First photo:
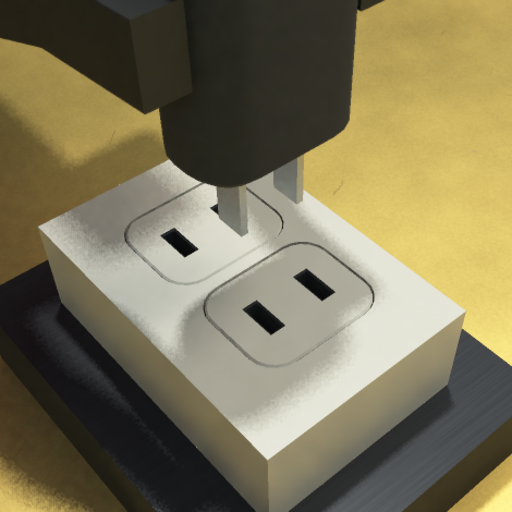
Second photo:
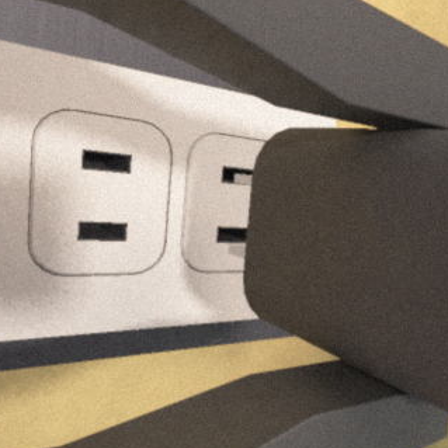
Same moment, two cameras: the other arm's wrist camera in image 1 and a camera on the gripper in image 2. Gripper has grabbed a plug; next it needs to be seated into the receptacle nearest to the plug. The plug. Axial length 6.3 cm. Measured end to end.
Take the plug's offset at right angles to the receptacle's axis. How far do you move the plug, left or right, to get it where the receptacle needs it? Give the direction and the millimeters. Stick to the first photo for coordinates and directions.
4.9 mm right
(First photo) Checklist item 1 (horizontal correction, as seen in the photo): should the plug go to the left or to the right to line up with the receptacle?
Right
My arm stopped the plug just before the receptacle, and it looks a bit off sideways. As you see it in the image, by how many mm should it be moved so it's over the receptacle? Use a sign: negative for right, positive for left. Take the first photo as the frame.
-4.9 mm
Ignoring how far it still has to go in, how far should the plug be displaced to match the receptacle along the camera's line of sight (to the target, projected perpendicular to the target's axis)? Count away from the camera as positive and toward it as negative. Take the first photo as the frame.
-5.8 mm
